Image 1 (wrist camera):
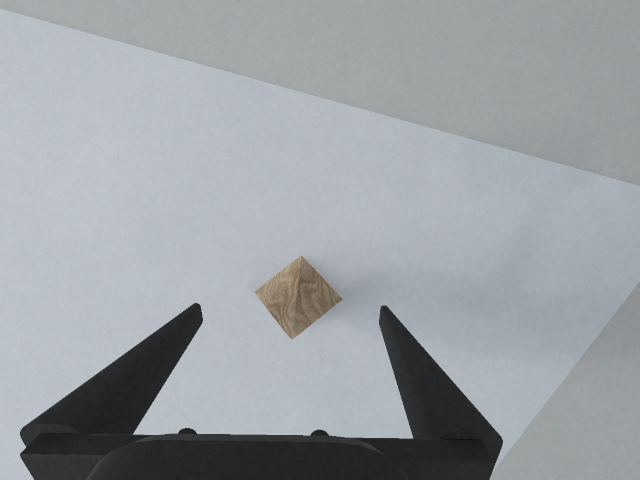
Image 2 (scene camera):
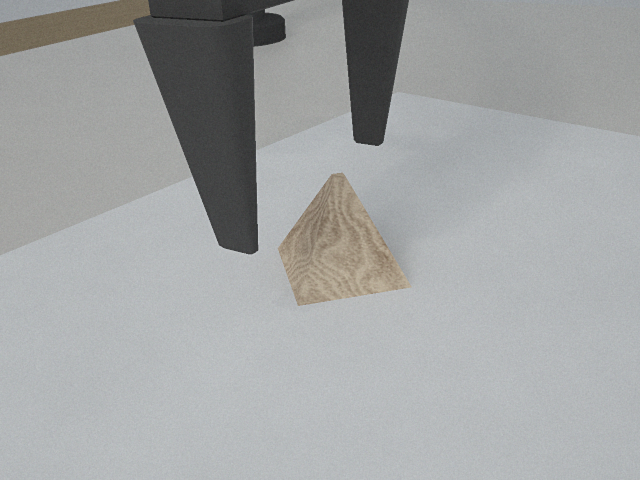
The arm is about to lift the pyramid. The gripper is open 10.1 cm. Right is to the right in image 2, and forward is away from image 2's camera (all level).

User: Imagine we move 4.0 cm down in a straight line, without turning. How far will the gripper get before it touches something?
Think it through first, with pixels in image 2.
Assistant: Path of the gripper's tip: (314, 187) to (318, 275)
Height above the table: 3.4 cm to -0.6 cm
After 3.4 cm, a finger hits the table at (377, 214).
Answer: About 3.4 cm
